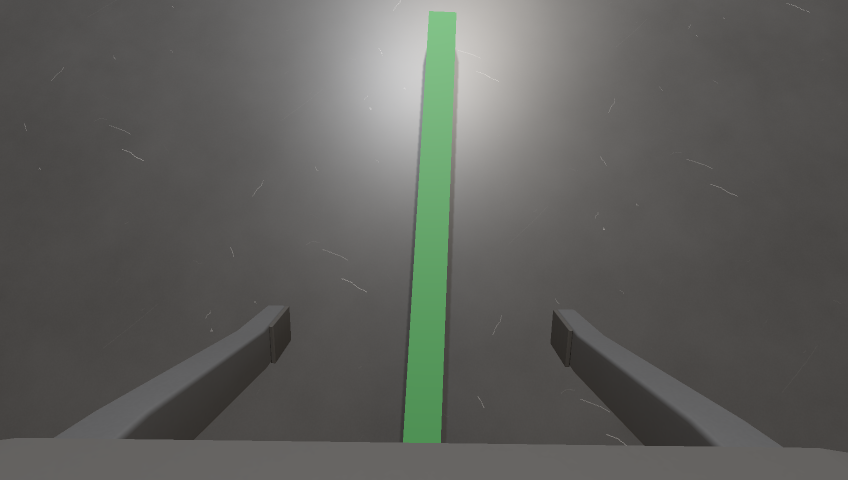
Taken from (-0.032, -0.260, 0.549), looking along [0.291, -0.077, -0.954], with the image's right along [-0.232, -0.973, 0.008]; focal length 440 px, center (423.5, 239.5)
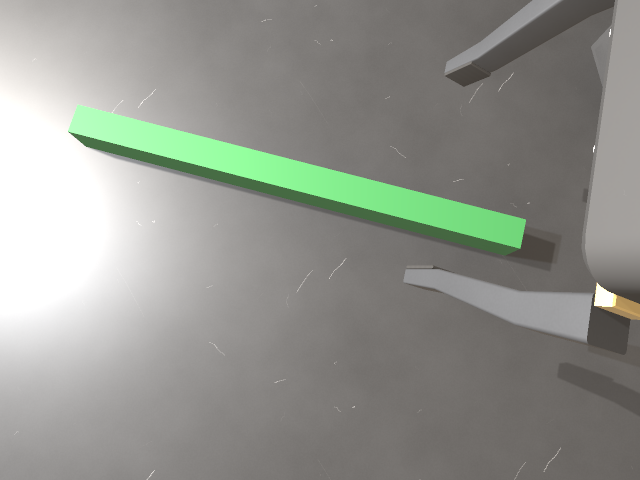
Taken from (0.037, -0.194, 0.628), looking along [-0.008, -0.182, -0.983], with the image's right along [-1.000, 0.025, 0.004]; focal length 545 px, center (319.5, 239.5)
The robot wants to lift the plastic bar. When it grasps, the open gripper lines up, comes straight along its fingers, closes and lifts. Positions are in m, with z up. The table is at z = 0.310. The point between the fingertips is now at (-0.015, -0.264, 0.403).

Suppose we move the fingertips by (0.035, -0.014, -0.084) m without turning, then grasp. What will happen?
It's held firmly, and lifts cleanly.

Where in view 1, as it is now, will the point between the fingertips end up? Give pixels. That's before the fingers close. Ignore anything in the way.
(431, 273)

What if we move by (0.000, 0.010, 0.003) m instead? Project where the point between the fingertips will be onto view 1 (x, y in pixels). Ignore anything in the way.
(391, 330)

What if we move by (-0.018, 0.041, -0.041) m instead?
(331, 405)

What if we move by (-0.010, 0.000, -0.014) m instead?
(427, 358)

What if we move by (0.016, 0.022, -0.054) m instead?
(366, 314)

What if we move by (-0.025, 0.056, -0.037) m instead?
(294, 434)

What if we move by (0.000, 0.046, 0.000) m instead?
(281, 358)

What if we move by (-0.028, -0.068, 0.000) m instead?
(645, 359)
